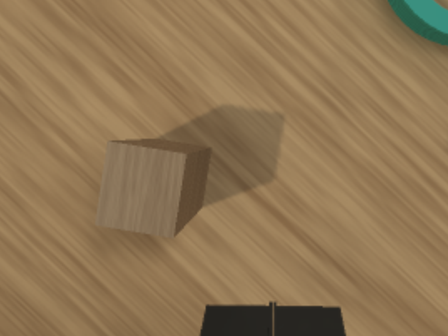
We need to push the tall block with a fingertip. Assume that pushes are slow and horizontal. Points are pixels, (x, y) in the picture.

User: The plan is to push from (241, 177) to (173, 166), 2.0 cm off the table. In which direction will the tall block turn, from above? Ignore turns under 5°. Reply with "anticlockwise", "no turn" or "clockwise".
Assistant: anticlockwise
